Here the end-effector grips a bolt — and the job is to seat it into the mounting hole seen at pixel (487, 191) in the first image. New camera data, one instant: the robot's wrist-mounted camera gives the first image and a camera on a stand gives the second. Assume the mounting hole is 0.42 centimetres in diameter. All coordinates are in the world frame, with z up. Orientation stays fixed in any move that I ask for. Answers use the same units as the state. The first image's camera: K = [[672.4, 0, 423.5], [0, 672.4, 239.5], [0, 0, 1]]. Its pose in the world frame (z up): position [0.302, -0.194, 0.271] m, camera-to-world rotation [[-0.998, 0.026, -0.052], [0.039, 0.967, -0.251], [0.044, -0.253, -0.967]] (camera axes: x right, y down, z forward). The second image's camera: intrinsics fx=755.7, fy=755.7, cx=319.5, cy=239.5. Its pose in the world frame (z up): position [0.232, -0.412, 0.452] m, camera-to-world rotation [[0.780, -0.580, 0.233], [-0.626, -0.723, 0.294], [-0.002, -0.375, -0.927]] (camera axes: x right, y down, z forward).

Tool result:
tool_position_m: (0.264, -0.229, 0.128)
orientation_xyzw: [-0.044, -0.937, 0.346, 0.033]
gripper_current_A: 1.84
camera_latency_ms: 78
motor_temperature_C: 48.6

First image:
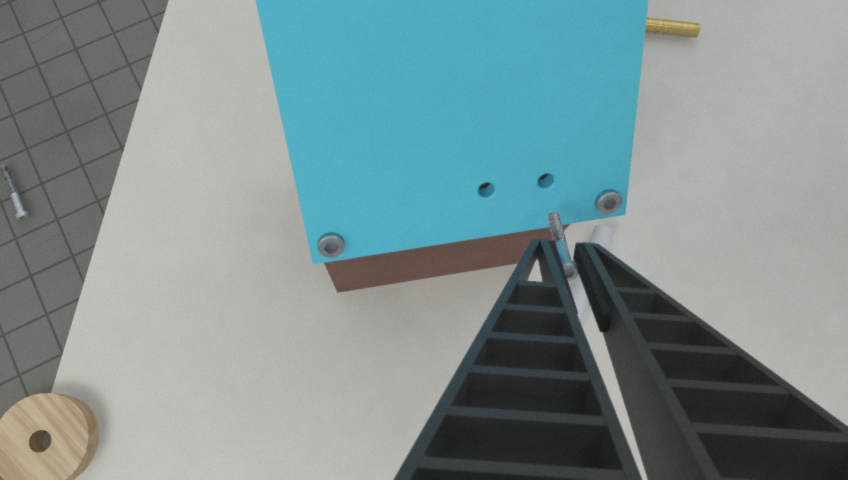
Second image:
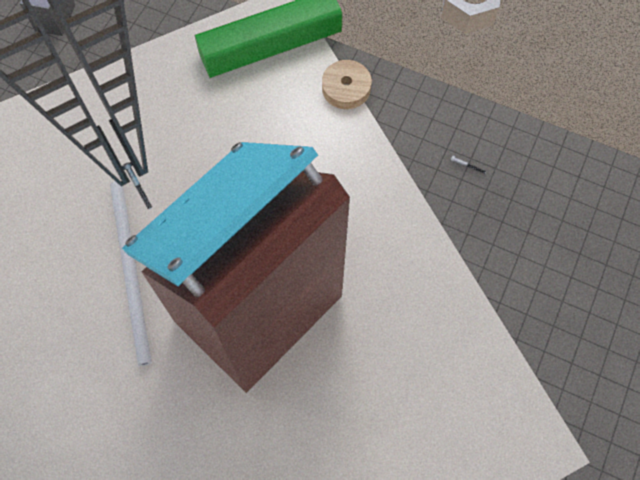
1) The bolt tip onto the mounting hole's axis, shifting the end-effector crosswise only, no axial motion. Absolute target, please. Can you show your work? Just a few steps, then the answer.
Now at (0.264, -0.229, 0.128)
Move by (0.015, -0.002, 0.004)
x: 0.264 + 0.015 = 0.279
y: -0.229 - 0.002 = -0.231
z: 0.128 + 0.004 = 0.132
Final answer: (0.279, -0.231, 0.132)
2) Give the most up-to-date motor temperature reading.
48.6 C
